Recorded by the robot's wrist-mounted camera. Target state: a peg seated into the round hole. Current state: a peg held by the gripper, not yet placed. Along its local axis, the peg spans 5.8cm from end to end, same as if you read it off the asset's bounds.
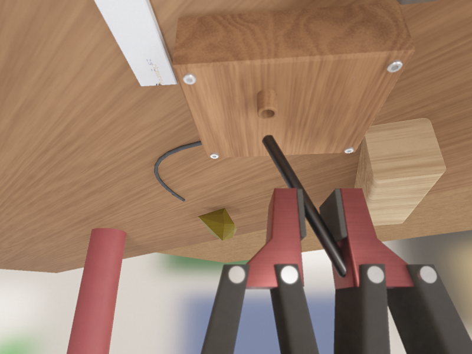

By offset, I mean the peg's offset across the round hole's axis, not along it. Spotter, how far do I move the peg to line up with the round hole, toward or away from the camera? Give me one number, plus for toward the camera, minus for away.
+1 mm
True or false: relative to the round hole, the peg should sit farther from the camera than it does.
False
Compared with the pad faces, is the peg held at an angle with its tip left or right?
left
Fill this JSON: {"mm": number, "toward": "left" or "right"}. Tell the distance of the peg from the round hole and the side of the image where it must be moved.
{"mm": 1, "toward": "right"}
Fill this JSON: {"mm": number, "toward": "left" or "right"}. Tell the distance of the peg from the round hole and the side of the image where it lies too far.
{"mm": 1, "toward": "left"}
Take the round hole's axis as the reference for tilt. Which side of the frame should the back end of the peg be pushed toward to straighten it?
Left
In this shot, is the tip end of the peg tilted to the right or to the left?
It's tilted to the left.
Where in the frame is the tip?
[266, 137]
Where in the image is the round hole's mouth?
[267, 113]
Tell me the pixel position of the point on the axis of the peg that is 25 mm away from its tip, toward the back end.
[296, 189]
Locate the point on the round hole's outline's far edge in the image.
[267, 118]
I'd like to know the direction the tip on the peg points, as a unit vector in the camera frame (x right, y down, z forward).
[-0.41, -0.82, 0.40]
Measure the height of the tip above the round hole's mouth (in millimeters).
10 mm
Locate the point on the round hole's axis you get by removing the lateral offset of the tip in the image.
[268, 135]
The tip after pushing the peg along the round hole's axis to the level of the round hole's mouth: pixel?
[265, 116]
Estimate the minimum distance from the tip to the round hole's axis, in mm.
2 mm
